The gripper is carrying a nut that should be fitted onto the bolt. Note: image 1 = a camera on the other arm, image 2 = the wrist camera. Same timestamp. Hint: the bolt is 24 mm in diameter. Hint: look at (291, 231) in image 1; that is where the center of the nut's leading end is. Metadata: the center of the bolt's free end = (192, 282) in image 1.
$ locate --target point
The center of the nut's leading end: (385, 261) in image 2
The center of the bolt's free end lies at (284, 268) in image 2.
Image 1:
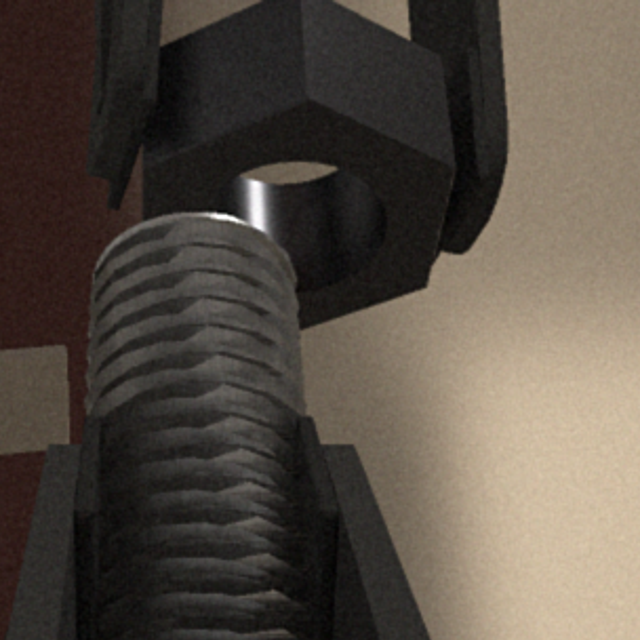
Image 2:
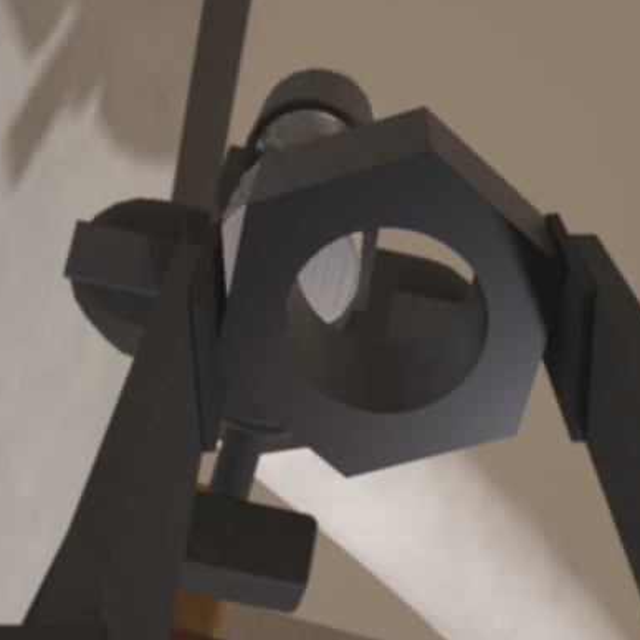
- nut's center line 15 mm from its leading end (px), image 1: (287, 147)
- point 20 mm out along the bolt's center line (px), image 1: (189, 164)
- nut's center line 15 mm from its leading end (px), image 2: (386, 305)
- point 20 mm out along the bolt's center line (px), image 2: (273, 314)
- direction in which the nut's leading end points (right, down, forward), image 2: [0.03, -0.39, 0.92]
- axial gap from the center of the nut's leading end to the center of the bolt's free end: 19.6 mm
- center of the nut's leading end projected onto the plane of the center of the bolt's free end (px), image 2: (384, 220)
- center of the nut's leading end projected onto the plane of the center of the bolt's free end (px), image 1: (300, 346)
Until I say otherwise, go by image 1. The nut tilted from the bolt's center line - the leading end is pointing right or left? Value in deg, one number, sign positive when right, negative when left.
-1
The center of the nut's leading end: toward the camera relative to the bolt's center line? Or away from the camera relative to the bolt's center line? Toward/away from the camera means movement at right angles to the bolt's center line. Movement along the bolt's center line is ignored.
away
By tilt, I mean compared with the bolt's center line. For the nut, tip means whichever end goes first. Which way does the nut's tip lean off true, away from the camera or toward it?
Away
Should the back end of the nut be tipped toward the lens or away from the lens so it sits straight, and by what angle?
Away from the lens, 3°
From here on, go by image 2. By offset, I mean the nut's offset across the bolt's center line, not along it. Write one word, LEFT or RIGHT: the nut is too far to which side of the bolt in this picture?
RIGHT
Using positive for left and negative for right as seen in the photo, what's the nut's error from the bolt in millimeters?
-14.4 mm
